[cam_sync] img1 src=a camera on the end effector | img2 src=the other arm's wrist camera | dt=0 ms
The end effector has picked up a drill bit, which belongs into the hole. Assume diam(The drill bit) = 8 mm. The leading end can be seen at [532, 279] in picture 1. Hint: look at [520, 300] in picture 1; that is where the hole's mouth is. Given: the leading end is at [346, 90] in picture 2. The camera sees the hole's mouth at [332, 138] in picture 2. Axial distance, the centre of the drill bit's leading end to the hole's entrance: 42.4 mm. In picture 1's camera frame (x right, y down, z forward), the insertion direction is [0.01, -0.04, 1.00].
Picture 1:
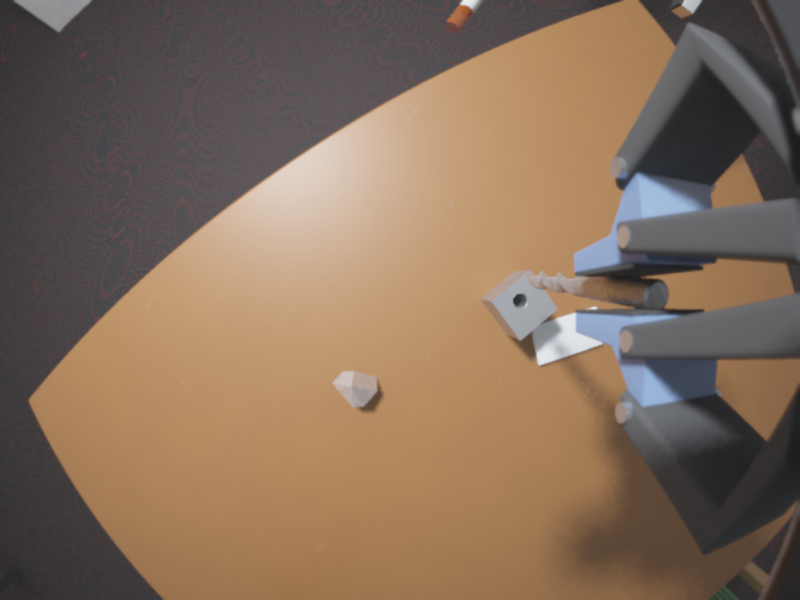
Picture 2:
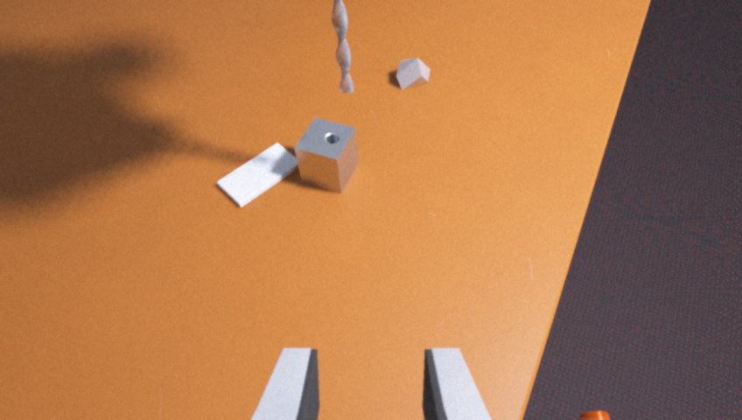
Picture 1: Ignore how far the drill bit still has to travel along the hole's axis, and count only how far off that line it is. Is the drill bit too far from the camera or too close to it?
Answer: Too close to the camera, by 8.1 mm.
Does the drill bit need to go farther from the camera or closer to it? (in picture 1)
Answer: Farther from the camera, by 8.1 mm.
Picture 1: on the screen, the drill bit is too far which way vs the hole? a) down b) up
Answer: b
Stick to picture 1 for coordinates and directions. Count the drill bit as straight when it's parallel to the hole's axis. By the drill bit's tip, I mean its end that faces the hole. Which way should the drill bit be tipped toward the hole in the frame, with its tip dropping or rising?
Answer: dropping
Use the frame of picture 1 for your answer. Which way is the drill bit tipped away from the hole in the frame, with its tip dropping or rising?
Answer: rising
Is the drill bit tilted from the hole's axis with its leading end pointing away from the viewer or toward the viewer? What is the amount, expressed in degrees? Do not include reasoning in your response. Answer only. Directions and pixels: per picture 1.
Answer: 0°
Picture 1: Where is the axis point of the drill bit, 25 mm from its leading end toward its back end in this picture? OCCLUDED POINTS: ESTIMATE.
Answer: [550, 281]
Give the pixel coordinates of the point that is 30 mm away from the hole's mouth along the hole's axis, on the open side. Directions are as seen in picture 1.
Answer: [537, 303]
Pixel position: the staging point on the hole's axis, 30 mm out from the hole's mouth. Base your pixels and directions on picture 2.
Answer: [327, 101]
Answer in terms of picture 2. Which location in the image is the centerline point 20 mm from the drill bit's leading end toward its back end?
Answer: [343, 59]
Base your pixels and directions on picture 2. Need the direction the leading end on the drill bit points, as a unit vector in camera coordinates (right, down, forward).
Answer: [0.04, 0.64, 0.76]
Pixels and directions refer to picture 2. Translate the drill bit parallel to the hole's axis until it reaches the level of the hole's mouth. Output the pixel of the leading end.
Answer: [351, 145]
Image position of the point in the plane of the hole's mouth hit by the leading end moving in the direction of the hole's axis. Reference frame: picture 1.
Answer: [508, 280]
